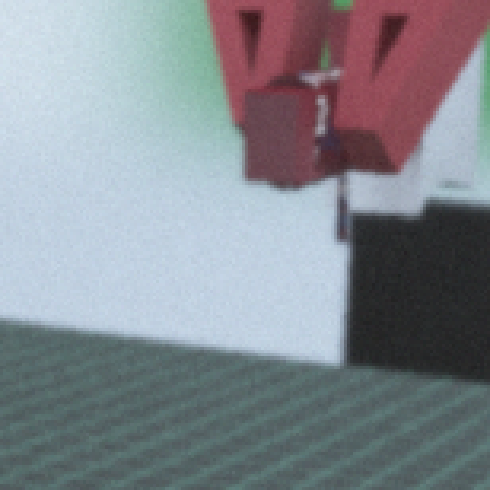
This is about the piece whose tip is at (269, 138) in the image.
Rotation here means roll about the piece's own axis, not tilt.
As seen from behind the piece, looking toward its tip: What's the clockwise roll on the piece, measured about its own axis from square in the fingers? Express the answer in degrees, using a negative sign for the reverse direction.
0
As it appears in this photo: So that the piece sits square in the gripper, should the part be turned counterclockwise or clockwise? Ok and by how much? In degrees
0 degrees
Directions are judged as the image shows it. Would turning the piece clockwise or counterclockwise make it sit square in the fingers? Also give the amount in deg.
0 degrees
